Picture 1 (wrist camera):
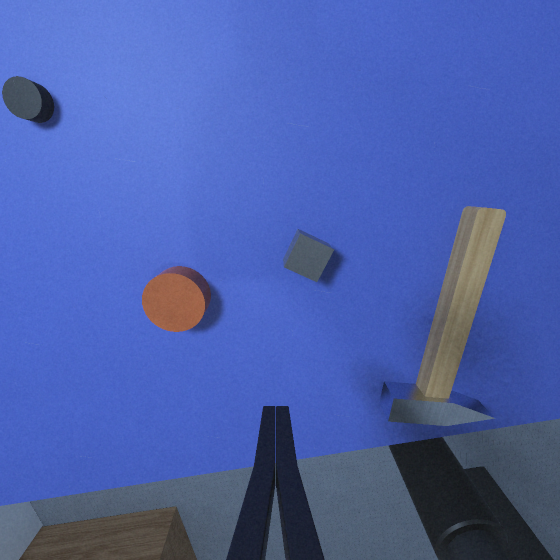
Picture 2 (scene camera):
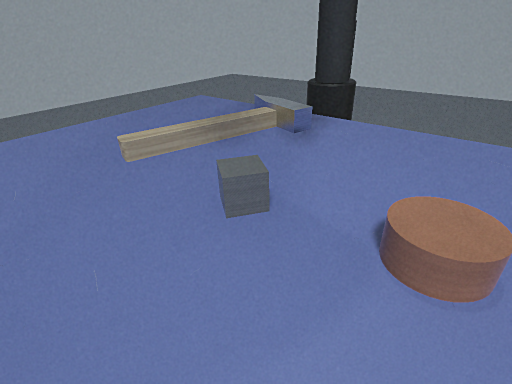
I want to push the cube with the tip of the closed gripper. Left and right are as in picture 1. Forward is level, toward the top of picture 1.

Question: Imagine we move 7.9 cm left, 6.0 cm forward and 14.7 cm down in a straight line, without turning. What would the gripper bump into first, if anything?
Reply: Nothing
